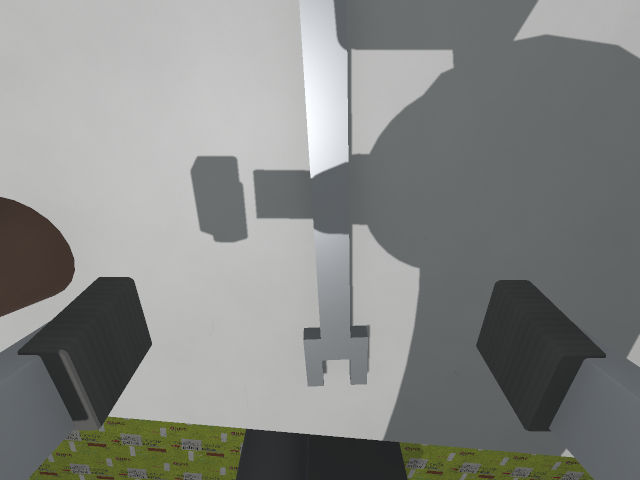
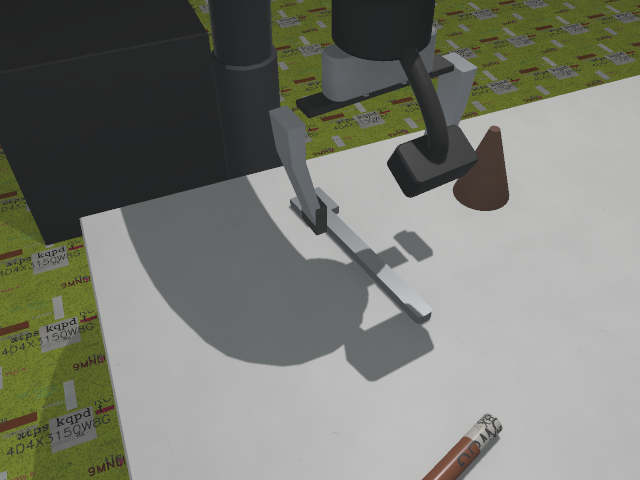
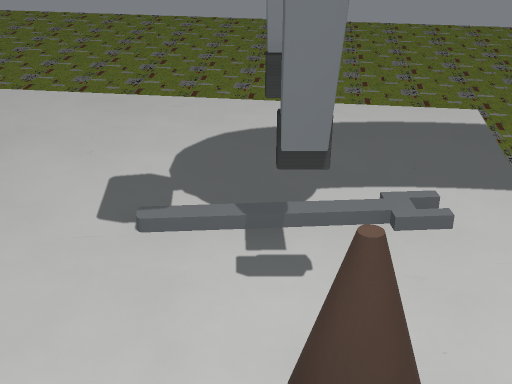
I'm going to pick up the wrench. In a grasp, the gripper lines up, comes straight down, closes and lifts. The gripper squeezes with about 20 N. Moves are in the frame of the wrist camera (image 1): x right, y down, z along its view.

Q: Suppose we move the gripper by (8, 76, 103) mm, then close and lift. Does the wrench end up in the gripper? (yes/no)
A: no

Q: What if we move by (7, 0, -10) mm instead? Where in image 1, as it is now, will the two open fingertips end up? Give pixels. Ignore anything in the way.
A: (152, 320) and (527, 323)

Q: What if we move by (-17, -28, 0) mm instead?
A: (89, 221) and (429, 225)

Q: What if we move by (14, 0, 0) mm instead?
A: (191, 313) and (530, 315)
